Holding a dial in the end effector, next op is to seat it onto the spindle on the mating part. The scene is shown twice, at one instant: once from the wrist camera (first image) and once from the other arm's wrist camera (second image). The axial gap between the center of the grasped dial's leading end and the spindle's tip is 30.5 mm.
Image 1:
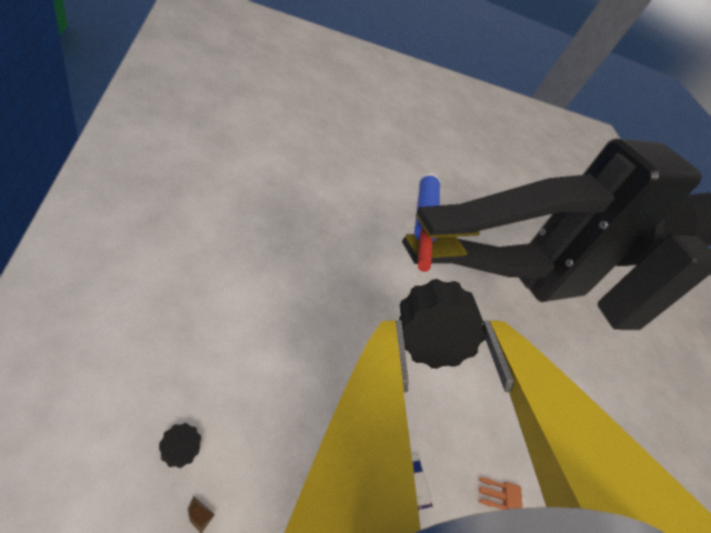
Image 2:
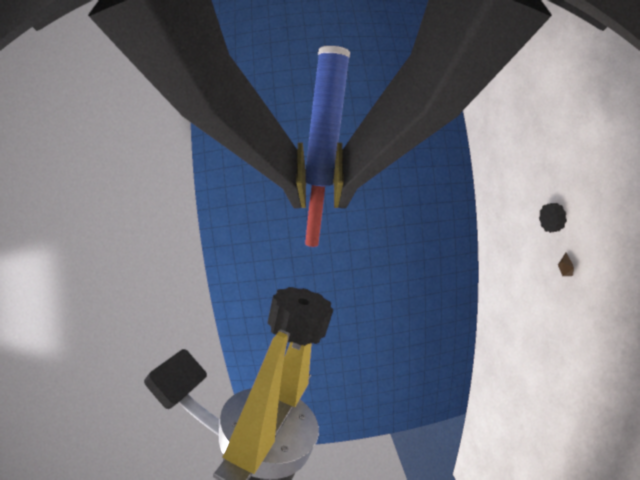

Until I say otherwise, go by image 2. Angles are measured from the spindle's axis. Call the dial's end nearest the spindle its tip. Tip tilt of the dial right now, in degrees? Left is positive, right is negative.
-8°
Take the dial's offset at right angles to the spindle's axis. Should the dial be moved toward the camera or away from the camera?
away from the camera
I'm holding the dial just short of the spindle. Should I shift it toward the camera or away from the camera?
I should shift it away from the camera.
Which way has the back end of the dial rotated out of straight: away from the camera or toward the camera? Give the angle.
Toward the camera, 7°
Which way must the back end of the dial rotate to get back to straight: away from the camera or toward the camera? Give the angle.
Away from the camera, 7°
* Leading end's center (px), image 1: (437, 311)
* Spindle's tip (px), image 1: (424, 266)
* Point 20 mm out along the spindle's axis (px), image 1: (422, 292)
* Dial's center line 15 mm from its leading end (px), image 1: (442, 334)
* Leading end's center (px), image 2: (303, 301)
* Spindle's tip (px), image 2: (311, 244)
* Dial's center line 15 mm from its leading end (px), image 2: (297, 324)
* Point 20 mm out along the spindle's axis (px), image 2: (308, 278)
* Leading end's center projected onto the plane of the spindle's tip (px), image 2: (309, 249)
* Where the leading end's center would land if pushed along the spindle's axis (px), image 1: (438, 269)
